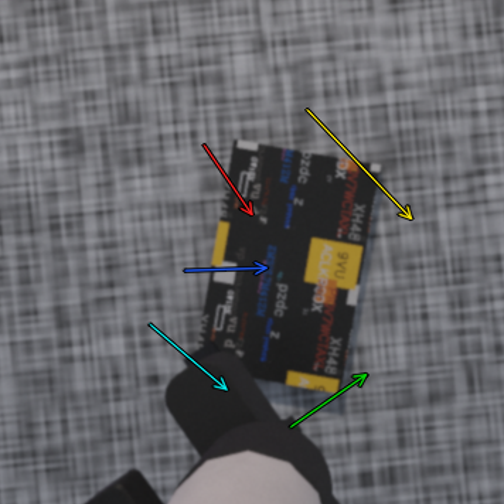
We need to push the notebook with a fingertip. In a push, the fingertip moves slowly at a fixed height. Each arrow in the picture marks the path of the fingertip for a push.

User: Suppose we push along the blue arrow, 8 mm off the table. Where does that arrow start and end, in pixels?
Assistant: From (185, 270) to (266, 268)

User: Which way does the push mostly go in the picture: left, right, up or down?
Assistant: right

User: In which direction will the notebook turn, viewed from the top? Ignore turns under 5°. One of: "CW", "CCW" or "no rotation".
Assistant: no rotation
